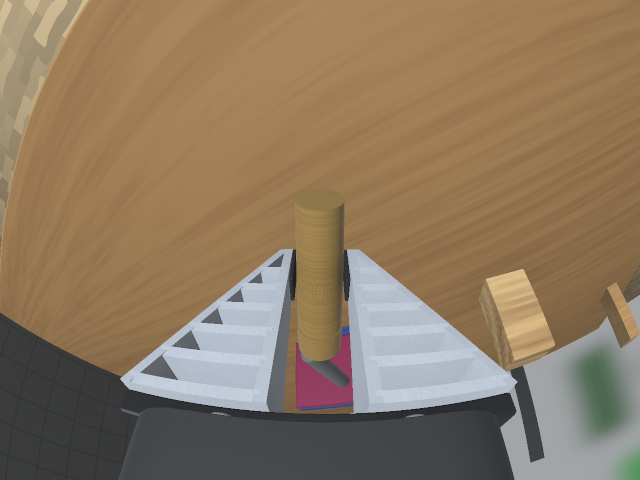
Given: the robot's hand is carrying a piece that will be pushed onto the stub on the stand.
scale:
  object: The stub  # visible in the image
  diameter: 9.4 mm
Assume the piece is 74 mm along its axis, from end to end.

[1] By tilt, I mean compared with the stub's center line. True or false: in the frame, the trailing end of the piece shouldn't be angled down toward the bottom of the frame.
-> False
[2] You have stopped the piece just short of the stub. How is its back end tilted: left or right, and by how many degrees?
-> Right, 19°
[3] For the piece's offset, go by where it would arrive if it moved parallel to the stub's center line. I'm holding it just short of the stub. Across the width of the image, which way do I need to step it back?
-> To the left.
